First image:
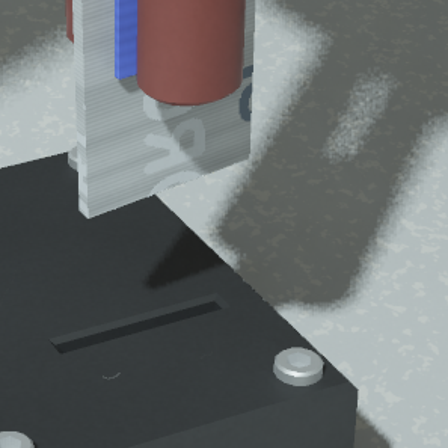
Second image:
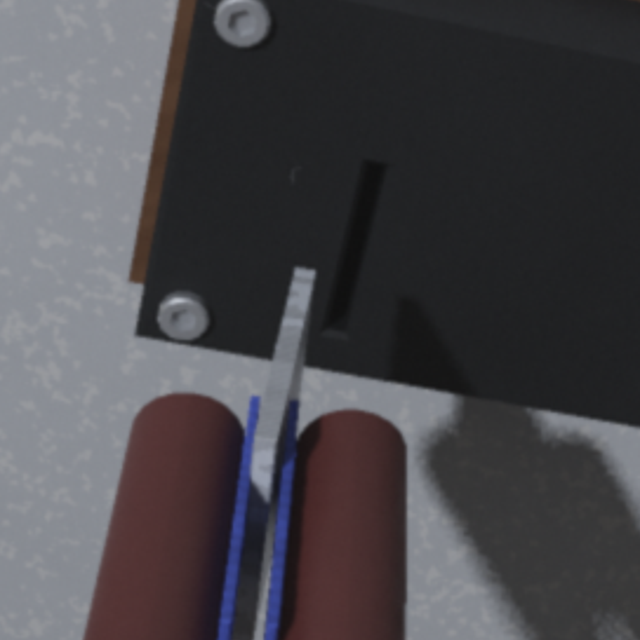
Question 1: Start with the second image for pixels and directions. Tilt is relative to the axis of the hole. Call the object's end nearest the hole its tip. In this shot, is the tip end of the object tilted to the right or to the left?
It's tilted to the right.

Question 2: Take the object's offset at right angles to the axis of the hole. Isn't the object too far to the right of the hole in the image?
No

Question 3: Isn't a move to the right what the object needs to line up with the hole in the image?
Yes

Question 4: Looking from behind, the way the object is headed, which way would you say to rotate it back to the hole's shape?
Clockwise.

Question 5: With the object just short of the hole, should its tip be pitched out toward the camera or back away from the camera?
Out toward the camera

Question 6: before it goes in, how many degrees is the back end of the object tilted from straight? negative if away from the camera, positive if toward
+3°
